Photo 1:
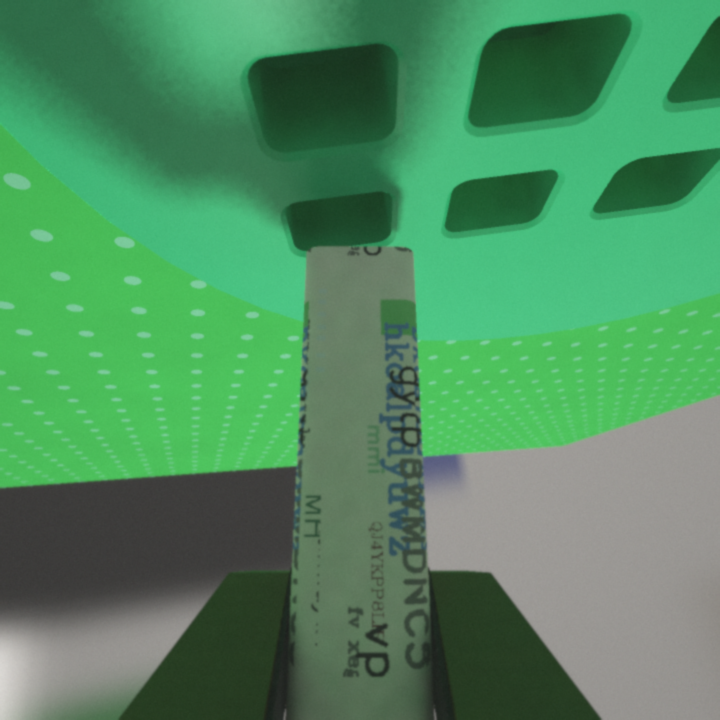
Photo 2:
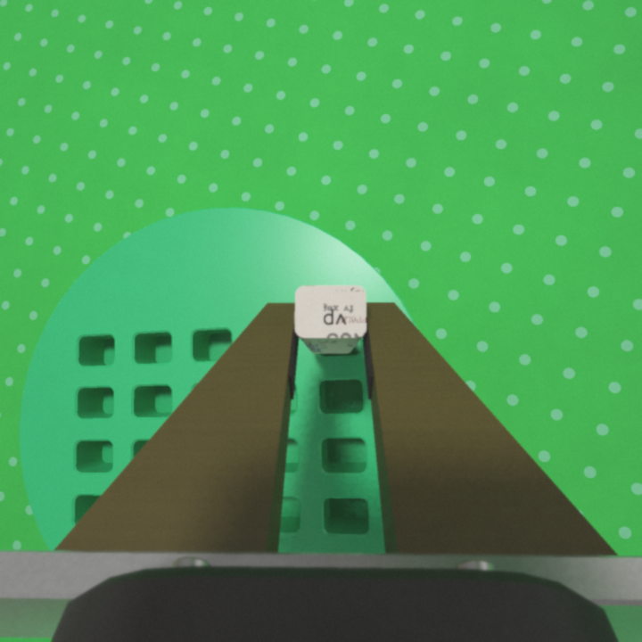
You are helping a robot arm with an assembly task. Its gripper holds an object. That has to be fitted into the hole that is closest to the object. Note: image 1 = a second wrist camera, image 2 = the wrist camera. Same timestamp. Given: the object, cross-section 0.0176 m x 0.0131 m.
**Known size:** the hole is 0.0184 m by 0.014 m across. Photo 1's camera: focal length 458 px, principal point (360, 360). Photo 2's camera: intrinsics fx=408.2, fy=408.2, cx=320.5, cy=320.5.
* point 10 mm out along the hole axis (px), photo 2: (335, 338)
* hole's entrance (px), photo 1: (341, 227)

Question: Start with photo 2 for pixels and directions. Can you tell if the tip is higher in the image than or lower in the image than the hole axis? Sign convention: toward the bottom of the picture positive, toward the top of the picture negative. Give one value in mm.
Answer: 0

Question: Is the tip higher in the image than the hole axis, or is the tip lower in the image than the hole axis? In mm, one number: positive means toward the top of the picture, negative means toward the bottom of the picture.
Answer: 0

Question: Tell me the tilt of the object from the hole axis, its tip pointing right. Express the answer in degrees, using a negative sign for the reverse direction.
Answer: -7

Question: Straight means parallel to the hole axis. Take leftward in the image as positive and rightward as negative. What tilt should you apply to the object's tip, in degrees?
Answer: -7°
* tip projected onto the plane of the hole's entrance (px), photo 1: (353, 227)
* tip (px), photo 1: (359, 267)

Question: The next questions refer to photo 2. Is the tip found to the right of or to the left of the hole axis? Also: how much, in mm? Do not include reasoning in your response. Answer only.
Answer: 2 mm left
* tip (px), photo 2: (330, 337)
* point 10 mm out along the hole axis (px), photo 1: (348, 275)

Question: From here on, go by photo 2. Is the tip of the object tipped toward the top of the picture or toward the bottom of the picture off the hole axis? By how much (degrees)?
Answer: 2 deg down
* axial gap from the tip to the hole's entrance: 9 mm
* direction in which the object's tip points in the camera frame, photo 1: [0.00, -0.94, 0.34]
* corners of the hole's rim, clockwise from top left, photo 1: (282, 207), (394, 193), (391, 244), (296, 256)
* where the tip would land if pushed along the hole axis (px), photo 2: (333, 338)
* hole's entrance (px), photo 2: (338, 339)
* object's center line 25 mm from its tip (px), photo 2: (330, 330)

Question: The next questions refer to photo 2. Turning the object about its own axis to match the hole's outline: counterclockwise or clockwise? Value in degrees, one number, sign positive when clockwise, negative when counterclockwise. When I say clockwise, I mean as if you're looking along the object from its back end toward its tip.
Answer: -2
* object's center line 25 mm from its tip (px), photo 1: (359, 409)

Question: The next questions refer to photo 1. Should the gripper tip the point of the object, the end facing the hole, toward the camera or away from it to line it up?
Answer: Away from it

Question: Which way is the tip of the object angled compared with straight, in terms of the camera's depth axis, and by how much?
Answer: Toward the camera, 2°
